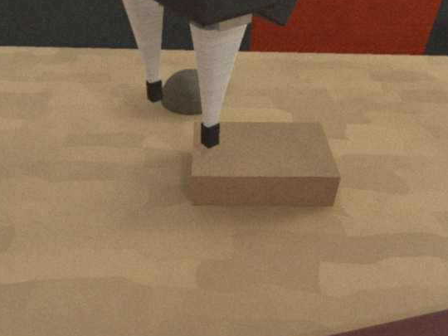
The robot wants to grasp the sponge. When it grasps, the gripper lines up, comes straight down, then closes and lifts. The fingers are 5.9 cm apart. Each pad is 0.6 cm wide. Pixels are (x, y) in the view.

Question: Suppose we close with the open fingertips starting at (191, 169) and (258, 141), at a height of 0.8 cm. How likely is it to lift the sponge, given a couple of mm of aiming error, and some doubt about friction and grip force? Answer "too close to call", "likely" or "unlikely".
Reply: unlikely
